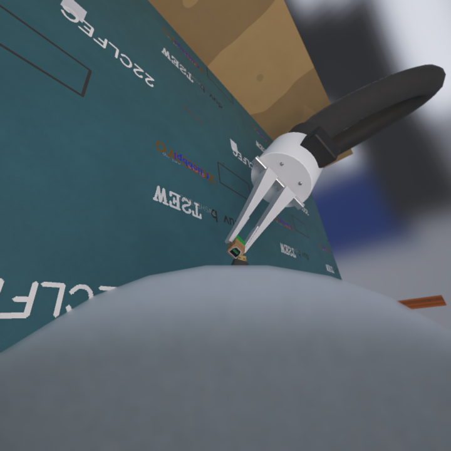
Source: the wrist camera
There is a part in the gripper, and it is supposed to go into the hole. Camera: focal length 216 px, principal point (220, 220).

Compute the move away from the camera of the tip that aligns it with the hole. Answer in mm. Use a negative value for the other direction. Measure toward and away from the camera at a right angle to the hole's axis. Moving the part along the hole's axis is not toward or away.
3.6

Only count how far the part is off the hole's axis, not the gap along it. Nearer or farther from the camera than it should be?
nearer

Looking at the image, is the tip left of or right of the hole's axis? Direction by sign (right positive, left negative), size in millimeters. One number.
6.5

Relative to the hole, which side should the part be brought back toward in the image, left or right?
Left

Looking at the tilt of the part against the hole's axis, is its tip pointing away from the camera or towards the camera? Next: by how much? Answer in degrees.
Away, 1.2°

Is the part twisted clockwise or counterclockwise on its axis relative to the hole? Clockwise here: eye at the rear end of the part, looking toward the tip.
Counterclockwise
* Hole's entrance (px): (235, 252)
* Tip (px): (241, 259)
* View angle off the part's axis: 26.9°
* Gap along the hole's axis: 18.8 mm
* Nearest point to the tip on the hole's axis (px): (233, 261)
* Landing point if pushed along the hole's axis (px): (242, 249)
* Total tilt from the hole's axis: 5.4°
